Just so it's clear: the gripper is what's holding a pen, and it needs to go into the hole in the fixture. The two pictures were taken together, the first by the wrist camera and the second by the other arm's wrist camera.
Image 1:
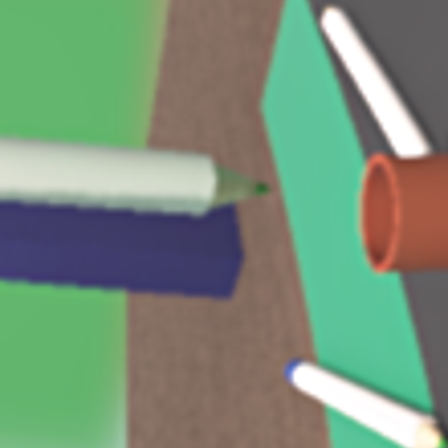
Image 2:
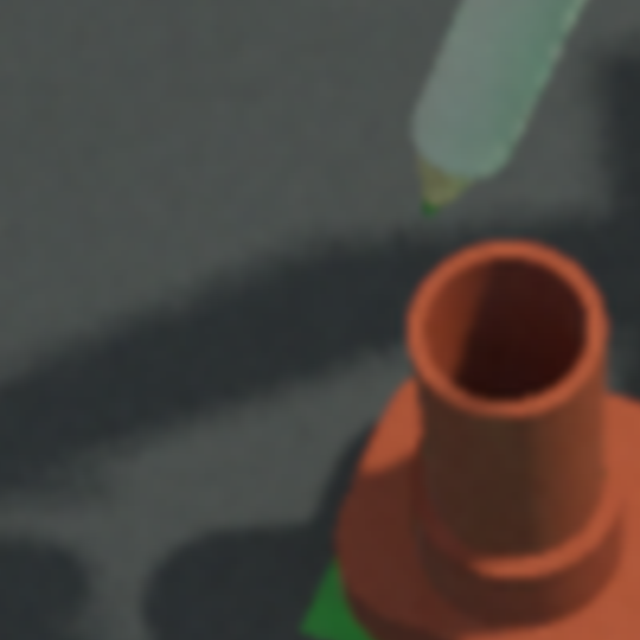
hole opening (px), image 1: [378, 213]
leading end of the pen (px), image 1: [268, 189]
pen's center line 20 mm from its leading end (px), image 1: [160, 180]
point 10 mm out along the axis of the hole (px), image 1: [321, 214]
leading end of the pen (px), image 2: [427, 211]
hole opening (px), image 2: [506, 328]
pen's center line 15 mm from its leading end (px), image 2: [468, 120]
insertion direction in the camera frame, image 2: [-0.02, 0.48, 0.88]
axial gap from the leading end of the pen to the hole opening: 17.4 mm
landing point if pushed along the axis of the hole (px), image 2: [436, 297]
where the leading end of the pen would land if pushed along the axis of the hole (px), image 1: [365, 188]
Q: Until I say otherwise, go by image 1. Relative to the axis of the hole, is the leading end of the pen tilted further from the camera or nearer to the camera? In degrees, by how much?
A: 17.6° further
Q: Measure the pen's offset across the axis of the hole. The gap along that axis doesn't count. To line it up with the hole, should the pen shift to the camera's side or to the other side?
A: the camera's side
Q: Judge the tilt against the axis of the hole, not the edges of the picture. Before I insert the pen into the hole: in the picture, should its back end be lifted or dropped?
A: Dropped
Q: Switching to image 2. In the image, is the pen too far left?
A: Yes
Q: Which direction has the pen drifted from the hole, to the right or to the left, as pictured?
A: It has drifted to the left.
